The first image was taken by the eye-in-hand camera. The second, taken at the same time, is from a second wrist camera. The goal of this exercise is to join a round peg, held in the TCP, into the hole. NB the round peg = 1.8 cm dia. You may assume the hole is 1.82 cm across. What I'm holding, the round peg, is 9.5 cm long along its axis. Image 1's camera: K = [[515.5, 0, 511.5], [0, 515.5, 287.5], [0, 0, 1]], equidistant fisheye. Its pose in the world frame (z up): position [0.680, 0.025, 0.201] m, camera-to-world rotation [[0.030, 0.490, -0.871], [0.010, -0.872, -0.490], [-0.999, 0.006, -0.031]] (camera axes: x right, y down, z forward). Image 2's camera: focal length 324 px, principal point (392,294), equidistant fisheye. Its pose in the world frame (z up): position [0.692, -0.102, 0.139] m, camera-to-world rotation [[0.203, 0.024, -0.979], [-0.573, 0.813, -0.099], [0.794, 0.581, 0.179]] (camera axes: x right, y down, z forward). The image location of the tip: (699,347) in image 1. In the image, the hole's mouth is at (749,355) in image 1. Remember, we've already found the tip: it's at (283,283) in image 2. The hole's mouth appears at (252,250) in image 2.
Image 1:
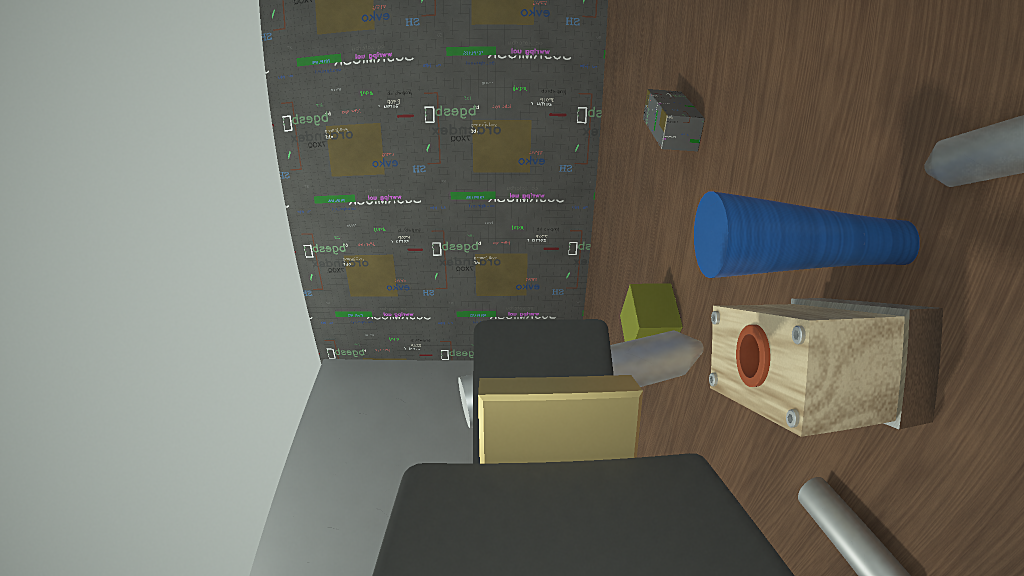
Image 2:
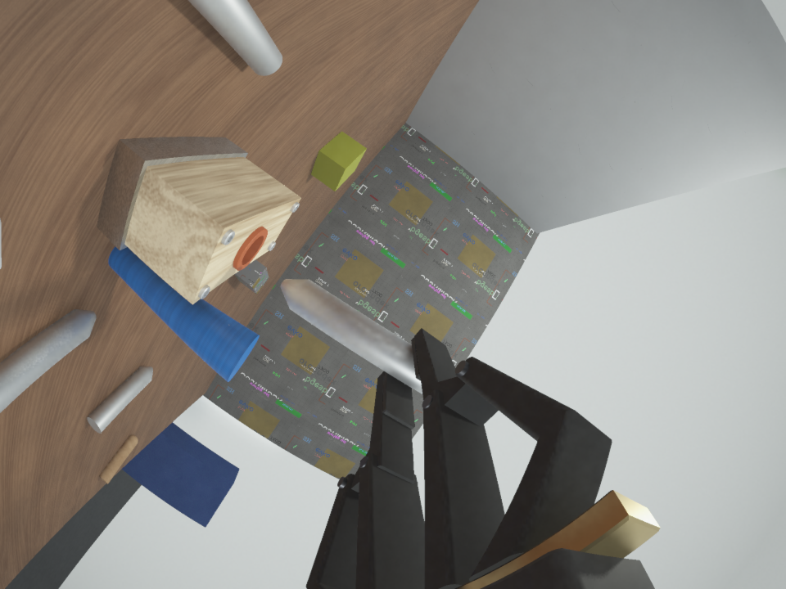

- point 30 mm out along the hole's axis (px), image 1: (683,359)
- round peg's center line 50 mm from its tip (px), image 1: (585,376)
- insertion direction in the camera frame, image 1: [1.00, -0.01, 0.03]
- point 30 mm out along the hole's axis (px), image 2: (298,284)
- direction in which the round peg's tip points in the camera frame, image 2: [-0.85, -0.53, 0.06]
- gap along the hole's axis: 0.0231 m
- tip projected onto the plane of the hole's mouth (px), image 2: (248,257)
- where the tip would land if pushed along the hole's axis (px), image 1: (749,344)

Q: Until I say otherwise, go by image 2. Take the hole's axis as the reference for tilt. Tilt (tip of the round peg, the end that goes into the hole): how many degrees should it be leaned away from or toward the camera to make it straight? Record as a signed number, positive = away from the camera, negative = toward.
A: -14°

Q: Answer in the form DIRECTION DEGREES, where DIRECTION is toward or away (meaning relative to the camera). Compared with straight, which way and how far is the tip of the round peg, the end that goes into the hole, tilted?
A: away 14

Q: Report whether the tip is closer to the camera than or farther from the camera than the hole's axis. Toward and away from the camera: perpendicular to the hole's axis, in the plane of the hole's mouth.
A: farther

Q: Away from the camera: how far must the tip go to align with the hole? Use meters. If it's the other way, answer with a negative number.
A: -0.0021

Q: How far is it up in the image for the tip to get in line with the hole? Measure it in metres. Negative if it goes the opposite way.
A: 0.0041

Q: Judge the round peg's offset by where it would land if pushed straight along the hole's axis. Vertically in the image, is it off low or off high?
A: Low

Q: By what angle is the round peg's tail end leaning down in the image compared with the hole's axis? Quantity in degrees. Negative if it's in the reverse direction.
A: -2
